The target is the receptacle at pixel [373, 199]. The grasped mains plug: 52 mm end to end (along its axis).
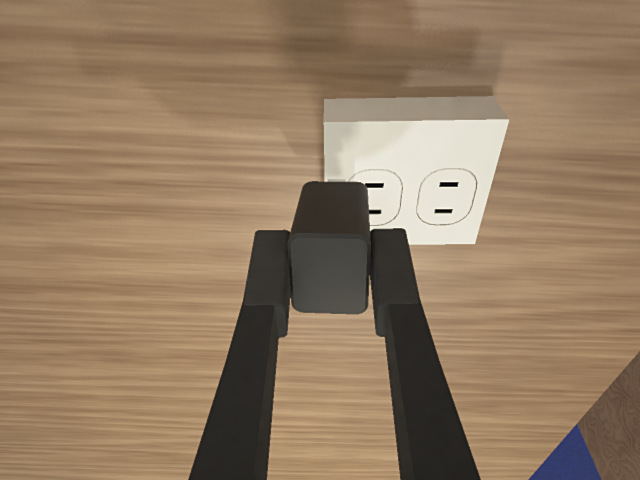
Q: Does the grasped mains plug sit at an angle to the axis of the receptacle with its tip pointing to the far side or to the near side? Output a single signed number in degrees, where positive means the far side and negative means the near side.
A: 12

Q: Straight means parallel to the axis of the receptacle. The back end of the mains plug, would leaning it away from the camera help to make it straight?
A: Yes

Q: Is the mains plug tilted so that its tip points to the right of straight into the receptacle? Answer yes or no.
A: yes

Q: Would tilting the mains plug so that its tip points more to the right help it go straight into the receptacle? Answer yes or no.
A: no

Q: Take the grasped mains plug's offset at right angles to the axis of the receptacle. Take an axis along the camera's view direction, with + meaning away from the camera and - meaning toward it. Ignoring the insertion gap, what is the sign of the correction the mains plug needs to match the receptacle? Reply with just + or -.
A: +

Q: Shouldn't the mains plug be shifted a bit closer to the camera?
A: No
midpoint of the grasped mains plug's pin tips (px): (336, 196)
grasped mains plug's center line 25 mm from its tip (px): (333, 229)
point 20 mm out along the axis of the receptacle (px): (378, 232)
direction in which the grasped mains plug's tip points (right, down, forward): [0.07, -0.50, 0.87]
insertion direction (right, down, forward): [0.01, -0.66, 0.75]
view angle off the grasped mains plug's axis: 24°
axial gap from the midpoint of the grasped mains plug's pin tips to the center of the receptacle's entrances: 9.1 mm
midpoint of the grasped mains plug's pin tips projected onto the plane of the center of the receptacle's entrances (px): (336, 182)
